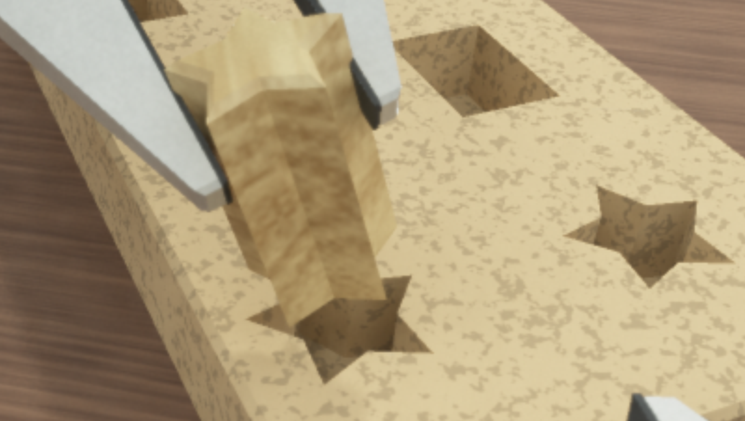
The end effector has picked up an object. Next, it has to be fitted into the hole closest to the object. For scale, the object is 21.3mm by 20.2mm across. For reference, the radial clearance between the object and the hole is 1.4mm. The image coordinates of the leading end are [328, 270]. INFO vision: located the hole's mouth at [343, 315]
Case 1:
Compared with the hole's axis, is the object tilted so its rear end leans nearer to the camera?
Yes
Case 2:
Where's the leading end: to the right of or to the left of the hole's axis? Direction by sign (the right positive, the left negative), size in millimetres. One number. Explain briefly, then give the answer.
Leading end at [328, 270], hole at [343, 315]
Gap along the axis ≈ 8.0 mm
Pushed straight in, it lands at [324, 314]
Its miss has a component of 18.8 px to the left
Scale that way ≈ 7.08 px/mm
Offset = 18.8 / 7.08 = 2.7 mm
Answer: -2.7
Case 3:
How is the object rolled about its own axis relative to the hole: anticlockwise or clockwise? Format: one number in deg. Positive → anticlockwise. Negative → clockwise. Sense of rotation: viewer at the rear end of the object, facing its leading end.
-16
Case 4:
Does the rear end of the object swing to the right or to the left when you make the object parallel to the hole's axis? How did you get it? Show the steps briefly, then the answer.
Leading end at [328, 270]
30 mm back along its center line: [269, 97]
If it were straight, that would be at [343, 75]
The difference has a component of 71.4 px to the left
At about 8.59 px/mm, that's 71.4 / 8.59 = 8.3 mm
Its rear end leans asin(8.3 / 30) = 16° that way, so its leading end points to the right
Answer: Right
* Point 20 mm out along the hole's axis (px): [354, 201]
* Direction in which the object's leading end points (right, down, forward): [0.27, 0.63, 0.72]
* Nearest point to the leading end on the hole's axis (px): [347, 272]
